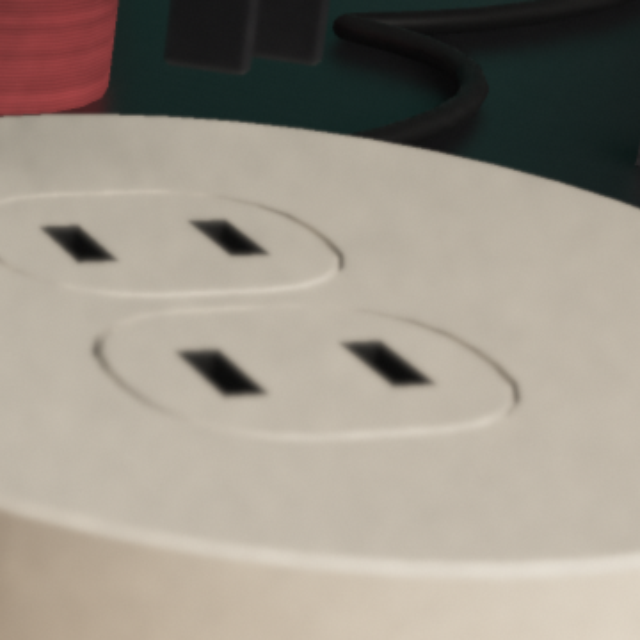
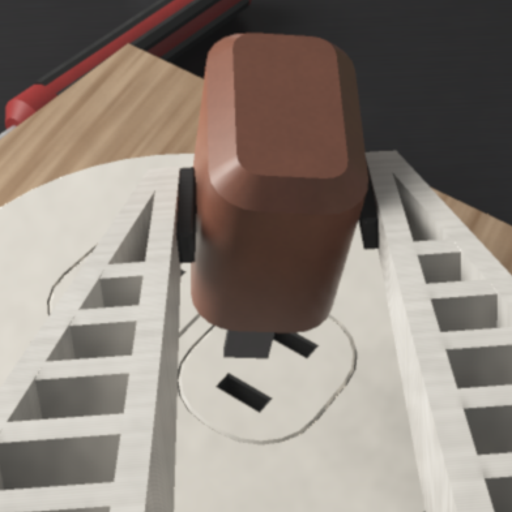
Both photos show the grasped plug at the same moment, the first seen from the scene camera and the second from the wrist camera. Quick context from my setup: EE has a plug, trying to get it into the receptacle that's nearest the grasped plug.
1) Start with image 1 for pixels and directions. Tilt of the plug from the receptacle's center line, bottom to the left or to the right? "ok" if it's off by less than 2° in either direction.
ok
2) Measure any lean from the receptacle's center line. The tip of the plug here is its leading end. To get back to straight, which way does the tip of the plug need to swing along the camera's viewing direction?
Away from the camera
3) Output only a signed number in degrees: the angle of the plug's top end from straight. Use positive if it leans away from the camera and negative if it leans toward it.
9
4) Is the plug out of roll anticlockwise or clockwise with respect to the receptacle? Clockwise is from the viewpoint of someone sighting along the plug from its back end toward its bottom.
Anticlockwise
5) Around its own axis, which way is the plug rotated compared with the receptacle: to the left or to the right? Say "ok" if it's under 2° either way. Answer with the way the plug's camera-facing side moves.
Right
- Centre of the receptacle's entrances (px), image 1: (153, 240)
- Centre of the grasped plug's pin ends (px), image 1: (243, 64)
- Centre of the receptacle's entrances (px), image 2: (268, 365)
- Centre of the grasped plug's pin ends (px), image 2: (244, 317)
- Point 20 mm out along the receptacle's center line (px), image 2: (273, 276)
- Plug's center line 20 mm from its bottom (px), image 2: (261, 233)
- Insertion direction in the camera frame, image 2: [-0.04, 0.74, 0.67]
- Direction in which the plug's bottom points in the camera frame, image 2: [-0.13, 0.65, 0.75]
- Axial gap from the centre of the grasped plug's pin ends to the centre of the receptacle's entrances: 14.4 mm
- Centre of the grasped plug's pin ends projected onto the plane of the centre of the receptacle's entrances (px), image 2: (241, 379)
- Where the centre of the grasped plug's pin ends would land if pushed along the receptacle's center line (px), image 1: (217, 245)
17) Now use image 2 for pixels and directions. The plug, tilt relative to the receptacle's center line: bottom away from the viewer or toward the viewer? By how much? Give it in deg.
7° away
